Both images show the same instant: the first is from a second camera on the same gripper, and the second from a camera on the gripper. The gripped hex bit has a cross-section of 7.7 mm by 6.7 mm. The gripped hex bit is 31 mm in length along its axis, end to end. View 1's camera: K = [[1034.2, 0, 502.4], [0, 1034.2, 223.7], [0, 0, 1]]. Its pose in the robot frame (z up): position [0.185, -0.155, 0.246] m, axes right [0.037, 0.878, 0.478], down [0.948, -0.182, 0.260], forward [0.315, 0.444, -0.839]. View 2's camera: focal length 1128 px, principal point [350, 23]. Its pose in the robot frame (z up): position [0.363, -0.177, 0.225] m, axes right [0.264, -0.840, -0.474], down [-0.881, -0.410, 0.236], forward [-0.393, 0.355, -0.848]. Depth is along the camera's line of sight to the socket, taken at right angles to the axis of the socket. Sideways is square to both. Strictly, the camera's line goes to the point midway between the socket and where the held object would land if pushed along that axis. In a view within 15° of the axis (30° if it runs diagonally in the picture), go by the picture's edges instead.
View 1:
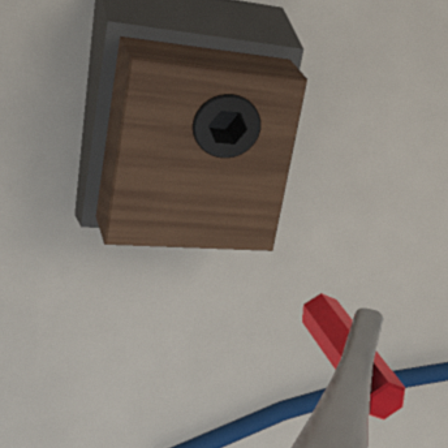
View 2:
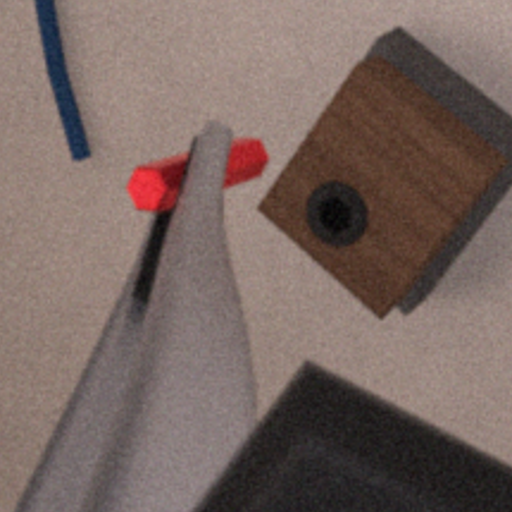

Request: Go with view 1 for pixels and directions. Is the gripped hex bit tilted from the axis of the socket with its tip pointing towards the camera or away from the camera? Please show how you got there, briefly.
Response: Tip at [318, 309]
30 mm back along its center line: [383, 398]
If it were straight, that would be at [372, 399]
The difference has a component of 5.5 px away from the camera
At about 4.54 px/mm, that's 5.5 / 4.54 = 1.2 mm
Its back end leans asin(1.2 / 30) = 2° that way, so its tip points towards the camera
Answer: towards
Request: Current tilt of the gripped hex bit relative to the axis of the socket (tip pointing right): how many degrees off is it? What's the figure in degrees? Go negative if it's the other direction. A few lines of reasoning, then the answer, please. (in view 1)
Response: Tip at [318, 309]
30 mm back along its center line: [383, 398]
If it were straight, that would be at [372, 399]
The difference has a component of 10.4 px right
At about 6.12 px/mm, that's 10.4 / 6.12 = 1.7 mm
Its back end leans asin(1.7 / 30) = 3° that way, so its tip points left
Answer: -3
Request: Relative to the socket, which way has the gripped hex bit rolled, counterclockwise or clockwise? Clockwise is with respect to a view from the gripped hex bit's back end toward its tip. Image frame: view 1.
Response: clockwise
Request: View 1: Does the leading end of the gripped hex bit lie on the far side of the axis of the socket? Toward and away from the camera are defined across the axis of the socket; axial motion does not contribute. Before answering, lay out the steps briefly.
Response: View 1: tip at [318, 309], socket at [228, 127]
View 2: tip at [252, 156], socket at [335, 215]
Let g be the gap along the axis, d the offset away from view 1's camera, and s the offset to the right in view 1
s ≈ -3.6 mm
In view 1 it looks 37.4 mm out along the axis: 0.41 g + 0.91 d + 0.02 s = 37.4
In view 2 it looks 7.0 mm out along the axis: 0.47 g - 0.47 d + 0.75 s = 7.0
Solving: g = 42.6 mm, d = 22.0 mm
Answer: yes
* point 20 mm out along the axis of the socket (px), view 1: [251, 164]
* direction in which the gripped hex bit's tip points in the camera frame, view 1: [-0.50, -0.43, 0.75]
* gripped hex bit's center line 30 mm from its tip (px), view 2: [150, 188]
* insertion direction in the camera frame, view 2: [0.38, -0.09, 0.92]
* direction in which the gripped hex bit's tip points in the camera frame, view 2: [0.44, -0.05, 0.90]
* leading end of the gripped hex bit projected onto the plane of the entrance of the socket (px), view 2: [346, 115]
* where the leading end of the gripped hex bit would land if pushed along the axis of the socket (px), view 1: [260, 213]
